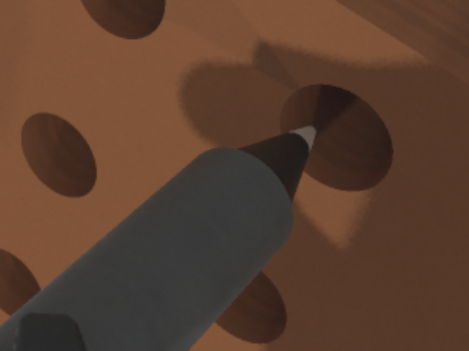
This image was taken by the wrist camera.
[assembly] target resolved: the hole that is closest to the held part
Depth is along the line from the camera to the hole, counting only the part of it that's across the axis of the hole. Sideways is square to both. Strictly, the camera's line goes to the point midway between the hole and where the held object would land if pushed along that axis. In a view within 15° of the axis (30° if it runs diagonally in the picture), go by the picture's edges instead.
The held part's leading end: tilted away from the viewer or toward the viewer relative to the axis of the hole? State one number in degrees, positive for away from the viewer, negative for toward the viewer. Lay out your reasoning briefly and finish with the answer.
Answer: Leading end at [310, 130]
30 mm back along its center line: [196, 242]
If it were straight, that would be at [189, 257]
The difference has a component of 14.8 px toward the viewer
At about 6.13 px/mm, that's 14.8 / 6.13 = 2.4 mm
Its rear end leans asin(2.4 / 30) = 5° that way, so its leading end points away from the viewer
Answer: 5
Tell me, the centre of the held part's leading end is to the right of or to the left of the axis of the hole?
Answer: Left
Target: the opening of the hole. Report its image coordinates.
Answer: [334, 138]
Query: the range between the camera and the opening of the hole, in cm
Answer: 15.2 cm
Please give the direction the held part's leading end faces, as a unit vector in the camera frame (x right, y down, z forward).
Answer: [0.61, -0.30, 0.73]
